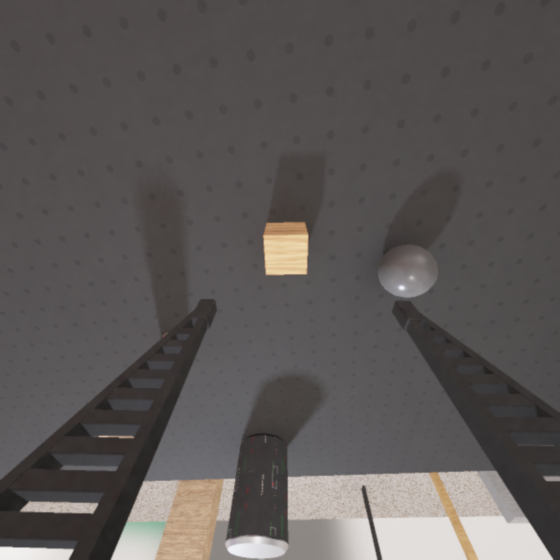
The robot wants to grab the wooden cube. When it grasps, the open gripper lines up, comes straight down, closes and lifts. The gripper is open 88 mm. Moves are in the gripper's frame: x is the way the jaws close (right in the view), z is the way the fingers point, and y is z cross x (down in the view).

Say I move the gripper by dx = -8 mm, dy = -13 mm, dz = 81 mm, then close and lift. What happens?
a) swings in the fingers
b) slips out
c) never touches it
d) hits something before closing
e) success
e
